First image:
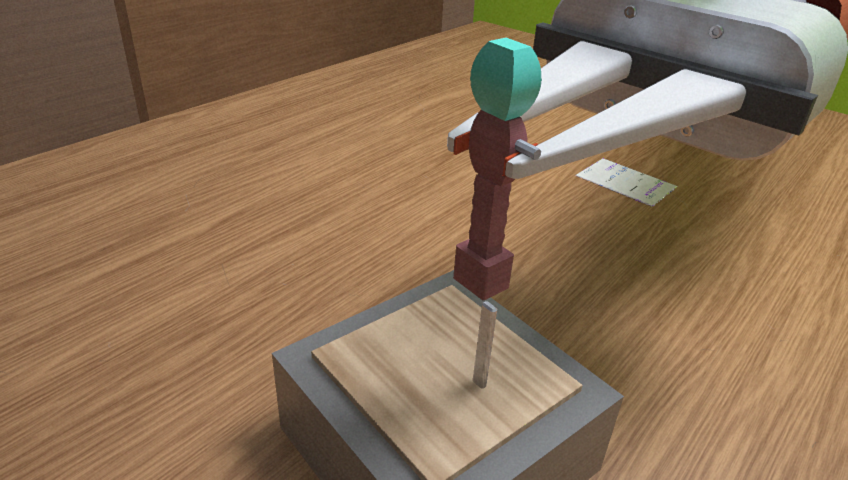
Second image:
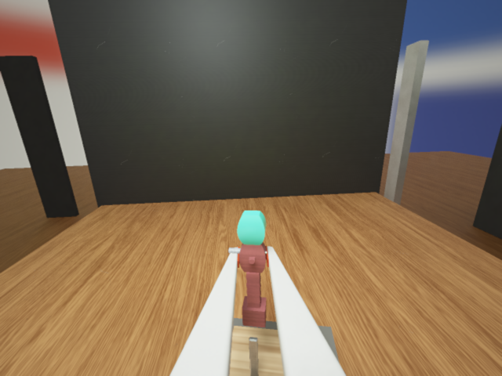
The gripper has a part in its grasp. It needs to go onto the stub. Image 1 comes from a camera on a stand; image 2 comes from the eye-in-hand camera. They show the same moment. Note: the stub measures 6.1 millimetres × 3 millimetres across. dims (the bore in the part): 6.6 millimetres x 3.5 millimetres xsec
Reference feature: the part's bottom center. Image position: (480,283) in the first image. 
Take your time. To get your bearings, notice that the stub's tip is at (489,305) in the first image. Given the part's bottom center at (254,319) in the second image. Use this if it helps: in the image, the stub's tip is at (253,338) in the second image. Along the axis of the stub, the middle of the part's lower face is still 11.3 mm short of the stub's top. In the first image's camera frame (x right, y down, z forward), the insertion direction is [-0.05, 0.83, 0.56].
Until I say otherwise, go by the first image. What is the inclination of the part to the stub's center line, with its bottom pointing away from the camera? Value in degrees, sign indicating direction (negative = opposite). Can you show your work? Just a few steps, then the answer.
Bottom at (480,283)
50 mm back along its center line: (497,146)
If it were straight, that would be at (497,146)
The difference has a component of 0.0 px towards the camera
At about 1.47 px/mm, that's 0.0 / 1.47 = 0.0 mm
Its top leans asin(0.0 / 50) = 0° that way
Final answer: 0

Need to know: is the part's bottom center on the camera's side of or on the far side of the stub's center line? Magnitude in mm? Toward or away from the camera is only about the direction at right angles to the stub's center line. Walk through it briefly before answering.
The first image: bottom at (480,283), stub at (489,305)
The second image: bottom at (254,319), stub at (253,338)
Let g be the gap along the axis, d the offset away from the first image's camera, and s the offset to the right in the first image
s ≈ -3.9 mm
In the first image it looks 6.7 mm out along the axis: 0.78 g + 0.63 d + 0.01 s = 6.7
In the second image it looks 10.9 mm out along the axis: 0.63 g - 0.65 d - 0.43 s = 10.9
Solving: g = 11.3 mm, d = -3.3 mm
Final answer: Camera's side, 3.3 mm

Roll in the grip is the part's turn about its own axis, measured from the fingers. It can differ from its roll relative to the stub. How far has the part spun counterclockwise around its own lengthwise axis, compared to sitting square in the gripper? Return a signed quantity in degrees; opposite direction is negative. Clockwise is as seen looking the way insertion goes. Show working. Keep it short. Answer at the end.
Across its bottom, its midline runs from (465,272) to (496,294)
Square in the fingers, that would run from (463,273) to (499,293)
So it's rolled about 8° clockwise
Final answer: -8

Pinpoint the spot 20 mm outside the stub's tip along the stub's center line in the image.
(496,258)

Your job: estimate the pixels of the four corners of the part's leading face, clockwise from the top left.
(451,278), (478,265), (510,288), (483,301)

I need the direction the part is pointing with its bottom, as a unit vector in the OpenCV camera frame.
[-0.05, 0.83, 0.56]

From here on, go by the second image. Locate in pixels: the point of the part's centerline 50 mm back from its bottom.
(253,256)

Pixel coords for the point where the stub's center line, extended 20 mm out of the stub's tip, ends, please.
(252,315)

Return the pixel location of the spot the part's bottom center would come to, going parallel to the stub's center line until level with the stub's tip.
(255,331)

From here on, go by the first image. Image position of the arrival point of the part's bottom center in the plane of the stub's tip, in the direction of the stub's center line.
(477,309)

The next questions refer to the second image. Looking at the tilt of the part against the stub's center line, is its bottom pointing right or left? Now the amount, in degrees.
0°
